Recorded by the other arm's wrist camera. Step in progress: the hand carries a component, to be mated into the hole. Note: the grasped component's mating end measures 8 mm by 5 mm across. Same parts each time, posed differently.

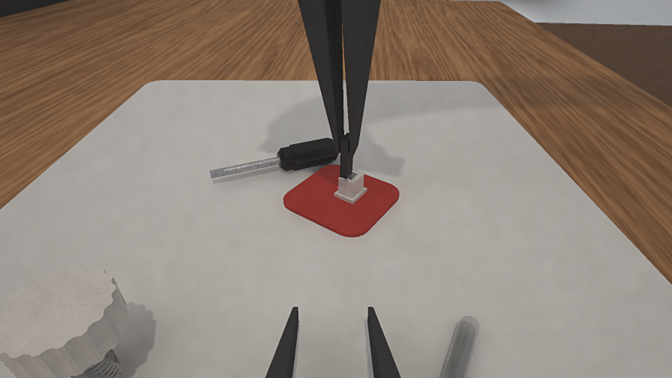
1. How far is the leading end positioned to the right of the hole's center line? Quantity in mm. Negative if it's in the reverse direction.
-3.7

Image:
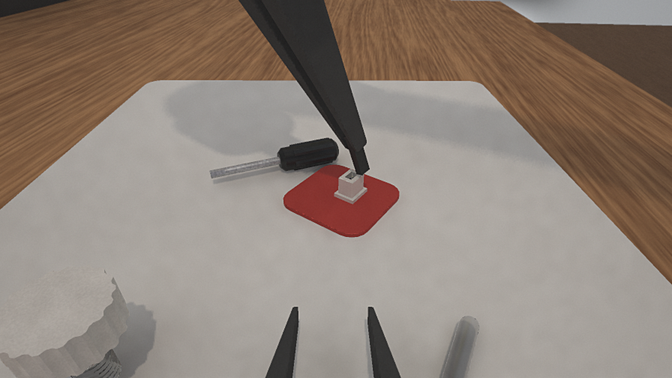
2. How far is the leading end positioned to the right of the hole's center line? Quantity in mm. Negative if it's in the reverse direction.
7.7

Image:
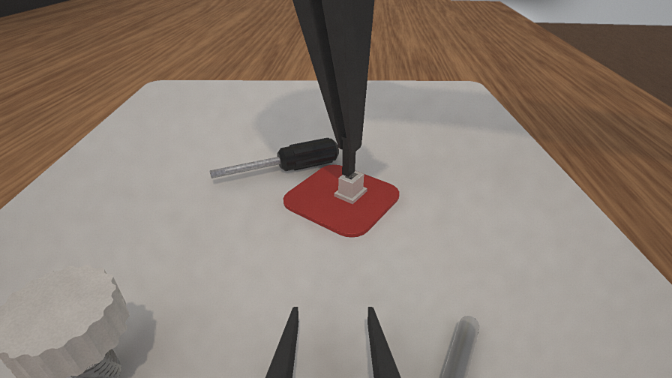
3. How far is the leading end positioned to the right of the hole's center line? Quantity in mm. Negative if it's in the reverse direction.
-2.0

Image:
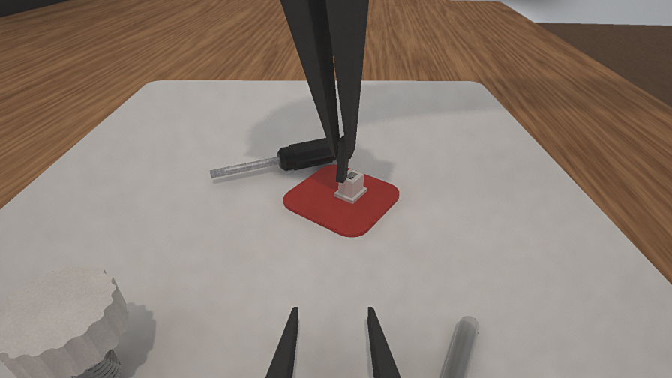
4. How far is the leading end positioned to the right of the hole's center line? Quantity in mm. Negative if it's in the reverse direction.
-6.3

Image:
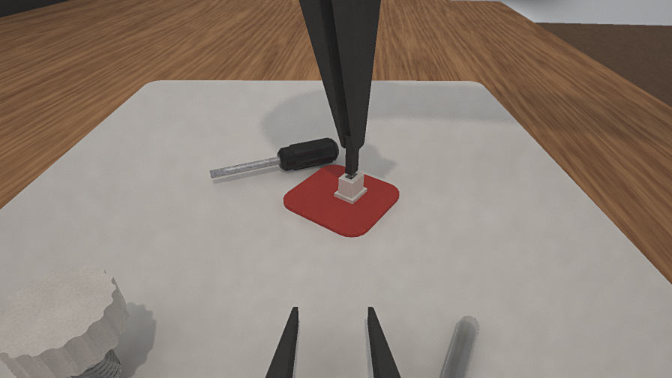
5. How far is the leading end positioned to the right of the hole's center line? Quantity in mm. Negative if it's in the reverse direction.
0.0

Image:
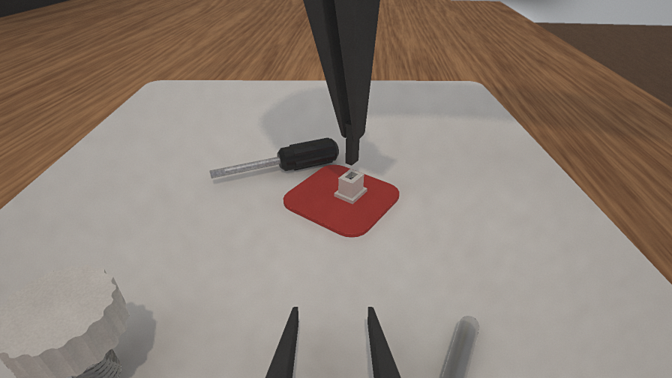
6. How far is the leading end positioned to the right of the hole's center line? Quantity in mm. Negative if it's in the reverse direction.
0.0

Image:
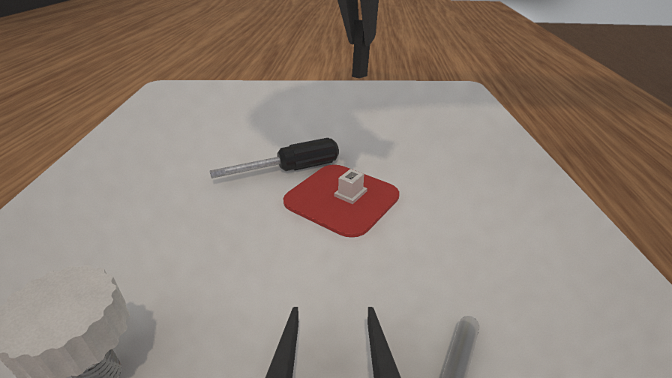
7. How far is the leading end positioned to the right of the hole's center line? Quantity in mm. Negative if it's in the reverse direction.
2.4

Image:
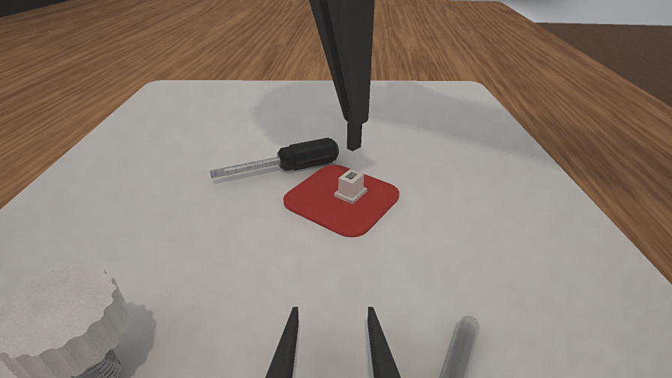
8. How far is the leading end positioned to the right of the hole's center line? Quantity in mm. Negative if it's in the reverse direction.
0.9
